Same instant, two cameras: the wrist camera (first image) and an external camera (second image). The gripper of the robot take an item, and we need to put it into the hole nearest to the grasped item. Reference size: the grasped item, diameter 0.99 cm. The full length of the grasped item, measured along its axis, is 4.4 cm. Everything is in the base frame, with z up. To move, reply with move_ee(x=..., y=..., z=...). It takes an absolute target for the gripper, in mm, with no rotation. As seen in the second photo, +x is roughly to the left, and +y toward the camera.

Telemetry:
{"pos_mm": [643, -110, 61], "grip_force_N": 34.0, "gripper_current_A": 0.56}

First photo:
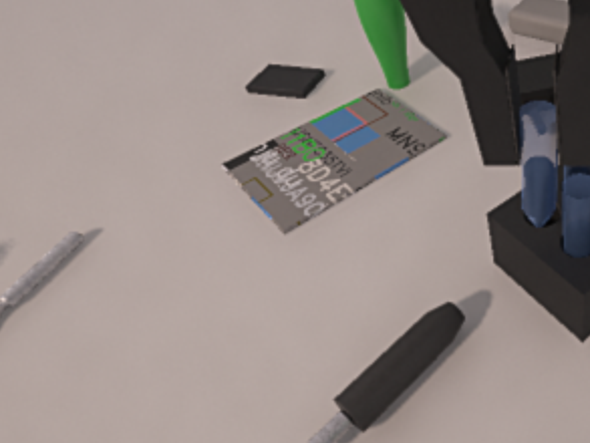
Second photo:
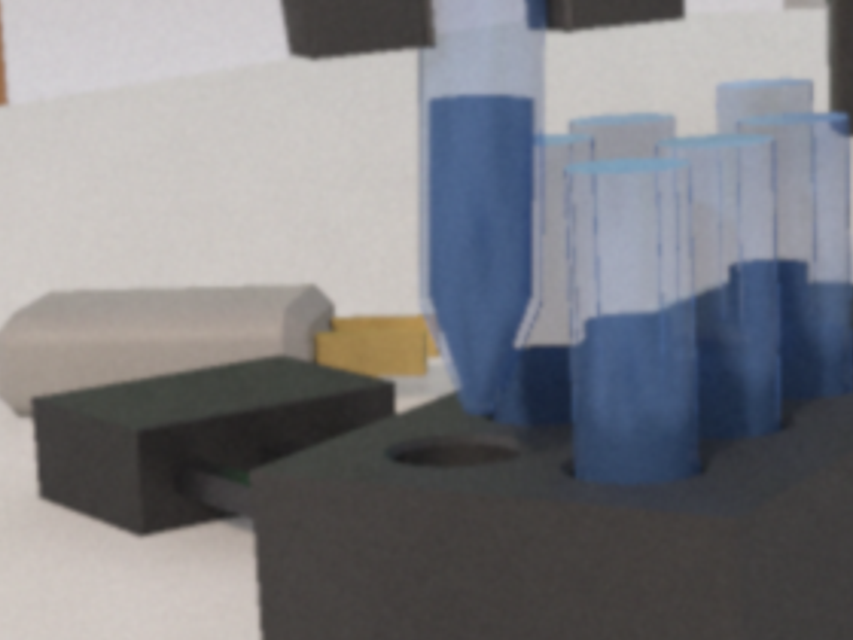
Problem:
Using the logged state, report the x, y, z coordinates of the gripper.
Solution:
[643, -110, 61]
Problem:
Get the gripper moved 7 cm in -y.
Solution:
move_ee(x=643, y=-180, z=61)
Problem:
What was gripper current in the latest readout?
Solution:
0.56 A
